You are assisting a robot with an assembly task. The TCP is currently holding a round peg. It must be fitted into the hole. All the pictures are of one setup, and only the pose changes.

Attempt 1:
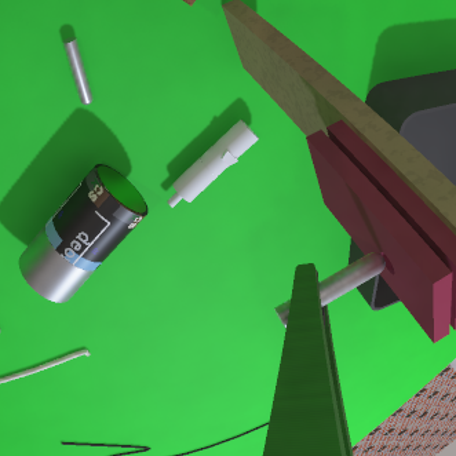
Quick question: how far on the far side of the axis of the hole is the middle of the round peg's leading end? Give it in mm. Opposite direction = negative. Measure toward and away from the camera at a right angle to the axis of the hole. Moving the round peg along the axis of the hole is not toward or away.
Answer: +0.3
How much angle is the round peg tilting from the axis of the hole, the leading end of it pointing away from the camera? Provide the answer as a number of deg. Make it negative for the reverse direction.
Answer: +2
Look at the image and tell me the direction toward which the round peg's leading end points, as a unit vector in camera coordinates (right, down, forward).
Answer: [0.85, -0.49, 0.17]
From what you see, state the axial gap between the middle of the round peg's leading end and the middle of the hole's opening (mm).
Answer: 0.2

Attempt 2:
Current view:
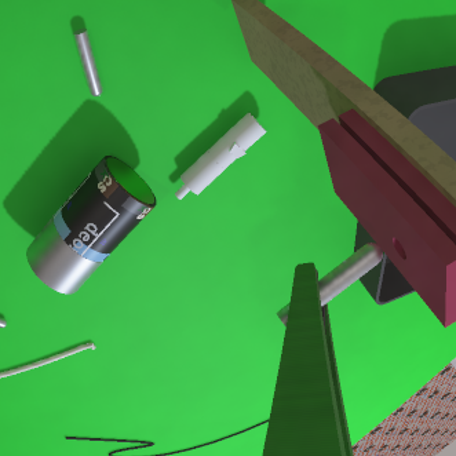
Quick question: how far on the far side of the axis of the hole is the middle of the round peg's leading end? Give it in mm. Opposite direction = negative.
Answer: -3.7
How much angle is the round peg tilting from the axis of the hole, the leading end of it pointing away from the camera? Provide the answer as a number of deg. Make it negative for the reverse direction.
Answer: -6
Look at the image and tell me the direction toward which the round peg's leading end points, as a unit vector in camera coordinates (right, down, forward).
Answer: [0.79, -0.61, 0.03]
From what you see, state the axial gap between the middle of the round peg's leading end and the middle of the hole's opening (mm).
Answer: 5.3

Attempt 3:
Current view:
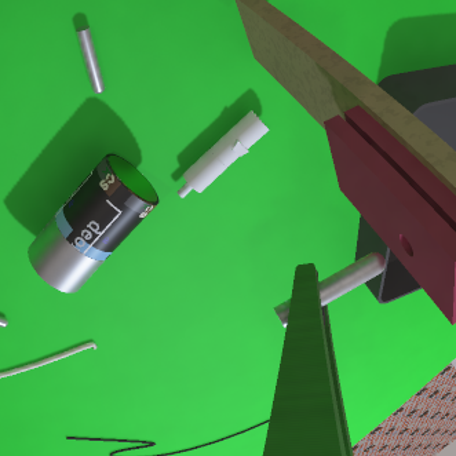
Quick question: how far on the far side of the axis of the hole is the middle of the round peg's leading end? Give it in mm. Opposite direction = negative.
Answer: 0.0
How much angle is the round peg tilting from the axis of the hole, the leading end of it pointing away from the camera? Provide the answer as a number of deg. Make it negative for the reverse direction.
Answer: 0
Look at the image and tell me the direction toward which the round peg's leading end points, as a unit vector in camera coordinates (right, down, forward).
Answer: [0.86, -0.49, 0.14]
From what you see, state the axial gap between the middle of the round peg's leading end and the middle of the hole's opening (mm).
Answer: 7.0

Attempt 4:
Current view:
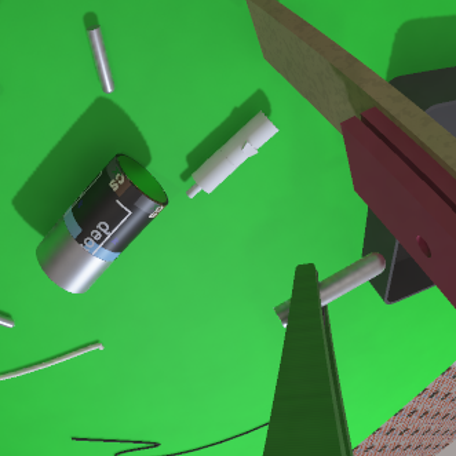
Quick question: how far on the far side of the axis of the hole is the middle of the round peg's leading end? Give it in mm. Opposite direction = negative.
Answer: +0.3
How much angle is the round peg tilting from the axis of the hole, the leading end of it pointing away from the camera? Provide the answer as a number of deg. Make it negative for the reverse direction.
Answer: 0
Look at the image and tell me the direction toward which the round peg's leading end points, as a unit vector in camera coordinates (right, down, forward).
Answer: [0.86, -0.49, 0.14]
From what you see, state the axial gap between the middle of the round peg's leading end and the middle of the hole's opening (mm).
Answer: 11.0

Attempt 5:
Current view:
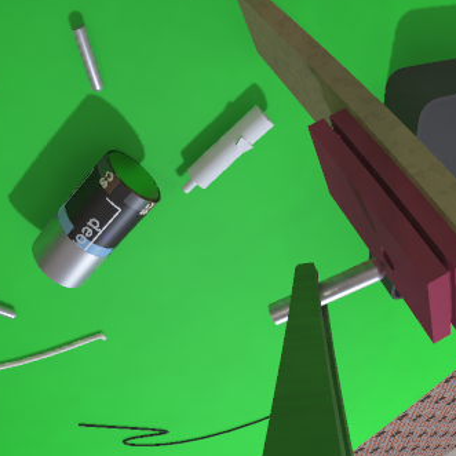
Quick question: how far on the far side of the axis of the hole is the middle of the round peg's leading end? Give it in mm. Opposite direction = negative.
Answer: -0.8
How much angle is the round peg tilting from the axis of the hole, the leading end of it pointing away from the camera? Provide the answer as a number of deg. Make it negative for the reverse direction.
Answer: -14
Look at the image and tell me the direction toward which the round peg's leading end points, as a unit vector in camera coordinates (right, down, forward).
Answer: [0.90, -0.40, -0.17]
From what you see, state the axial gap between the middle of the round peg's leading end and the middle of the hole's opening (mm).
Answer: 1.6

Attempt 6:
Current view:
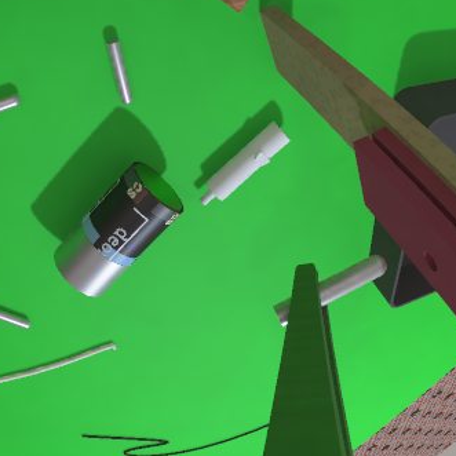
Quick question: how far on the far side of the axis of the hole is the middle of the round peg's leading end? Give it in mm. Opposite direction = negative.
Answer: -8.9
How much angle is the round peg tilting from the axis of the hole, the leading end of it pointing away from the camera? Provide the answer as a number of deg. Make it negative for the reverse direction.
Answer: +1
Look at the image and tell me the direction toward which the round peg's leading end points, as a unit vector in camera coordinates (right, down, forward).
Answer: [0.88, -0.45, 0.14]
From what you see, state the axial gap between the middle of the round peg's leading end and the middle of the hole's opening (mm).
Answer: 13.7

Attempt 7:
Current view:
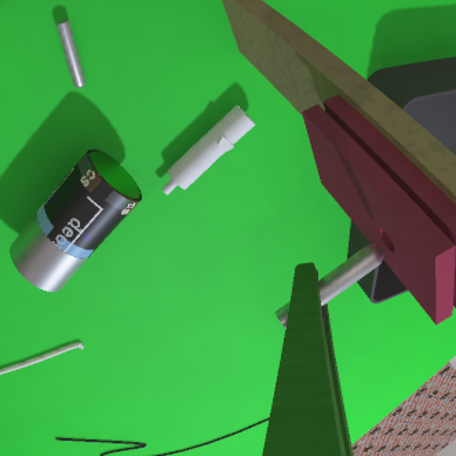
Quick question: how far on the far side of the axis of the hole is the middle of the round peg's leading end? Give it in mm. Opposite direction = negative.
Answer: +3.3
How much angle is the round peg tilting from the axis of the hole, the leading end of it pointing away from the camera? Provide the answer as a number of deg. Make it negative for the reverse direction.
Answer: -9
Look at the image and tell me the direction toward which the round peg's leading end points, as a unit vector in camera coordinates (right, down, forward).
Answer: [0.81, -0.59, -0.01]
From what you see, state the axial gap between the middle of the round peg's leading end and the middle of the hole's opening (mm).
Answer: 1.5

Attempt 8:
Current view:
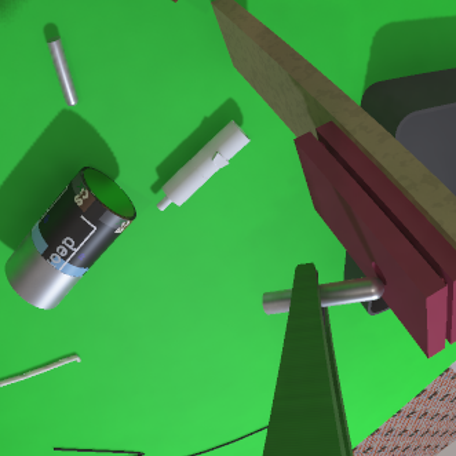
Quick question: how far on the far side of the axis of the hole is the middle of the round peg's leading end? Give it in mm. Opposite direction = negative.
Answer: 0.0
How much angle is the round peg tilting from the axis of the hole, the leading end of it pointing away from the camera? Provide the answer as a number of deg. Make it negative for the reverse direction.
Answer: -24
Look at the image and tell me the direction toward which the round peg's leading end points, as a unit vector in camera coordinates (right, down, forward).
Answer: [0.95, -0.15, -0.28]
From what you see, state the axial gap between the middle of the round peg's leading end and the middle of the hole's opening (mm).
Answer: 0.6
